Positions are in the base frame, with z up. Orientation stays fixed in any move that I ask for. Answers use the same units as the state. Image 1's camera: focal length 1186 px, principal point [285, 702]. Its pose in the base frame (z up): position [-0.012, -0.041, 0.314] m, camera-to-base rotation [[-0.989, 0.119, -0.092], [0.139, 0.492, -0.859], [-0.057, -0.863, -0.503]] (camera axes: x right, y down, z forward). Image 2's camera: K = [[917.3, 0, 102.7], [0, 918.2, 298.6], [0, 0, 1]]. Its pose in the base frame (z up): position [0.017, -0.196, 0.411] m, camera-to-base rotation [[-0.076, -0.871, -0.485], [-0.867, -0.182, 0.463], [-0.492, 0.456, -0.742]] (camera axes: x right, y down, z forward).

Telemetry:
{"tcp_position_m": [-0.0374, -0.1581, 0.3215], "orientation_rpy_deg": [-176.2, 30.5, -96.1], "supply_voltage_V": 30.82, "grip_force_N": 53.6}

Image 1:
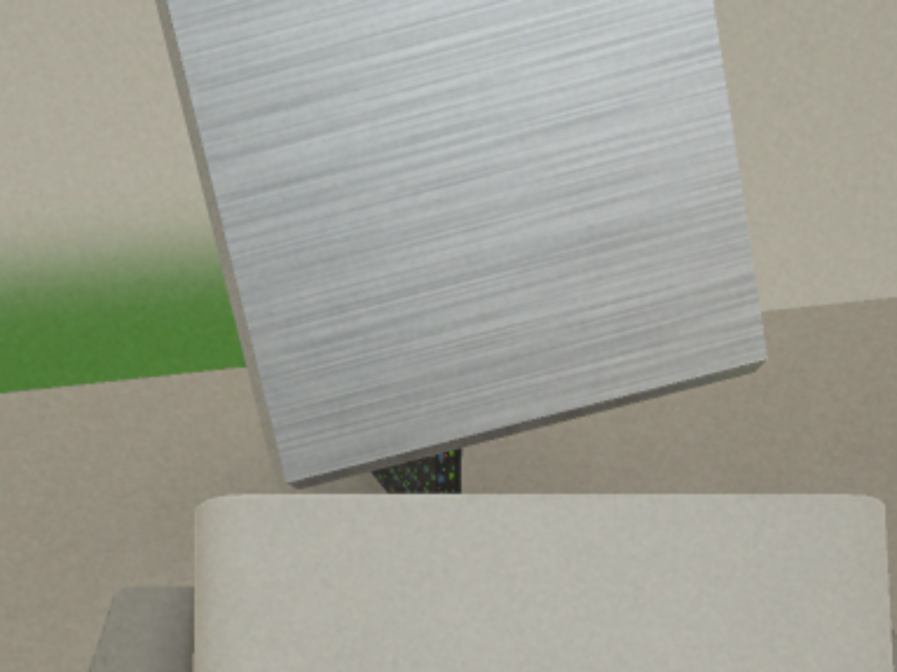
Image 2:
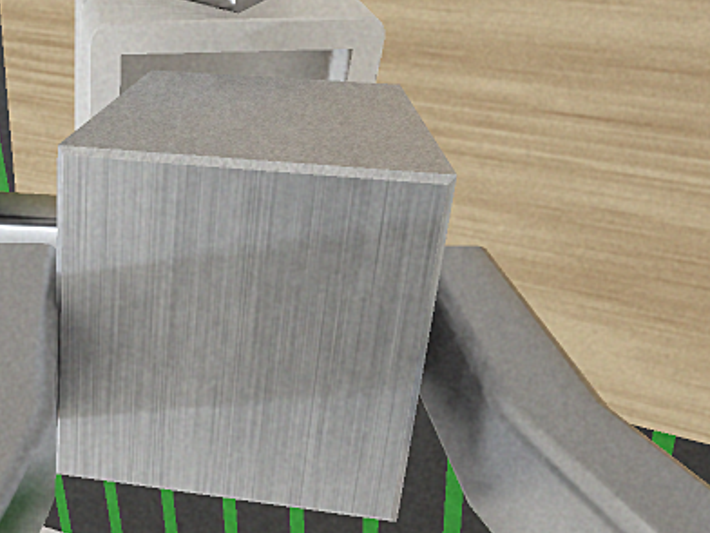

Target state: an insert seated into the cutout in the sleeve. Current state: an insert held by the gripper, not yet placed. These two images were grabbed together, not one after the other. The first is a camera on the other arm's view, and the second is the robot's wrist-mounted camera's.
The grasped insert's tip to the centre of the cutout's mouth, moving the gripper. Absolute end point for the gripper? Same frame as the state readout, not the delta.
[-0.0355, -0.1481, 0.3122]
